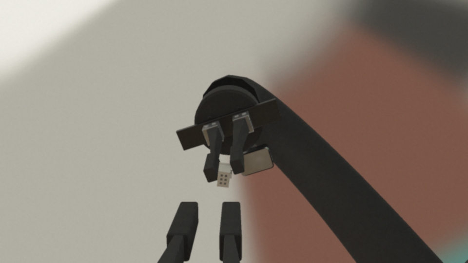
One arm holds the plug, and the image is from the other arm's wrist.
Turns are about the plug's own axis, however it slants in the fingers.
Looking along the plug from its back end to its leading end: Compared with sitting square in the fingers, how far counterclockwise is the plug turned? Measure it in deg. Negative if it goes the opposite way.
26
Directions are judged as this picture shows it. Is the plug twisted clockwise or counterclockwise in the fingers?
clockwise
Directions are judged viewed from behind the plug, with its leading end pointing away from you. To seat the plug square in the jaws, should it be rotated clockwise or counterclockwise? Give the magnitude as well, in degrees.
26° clockwise
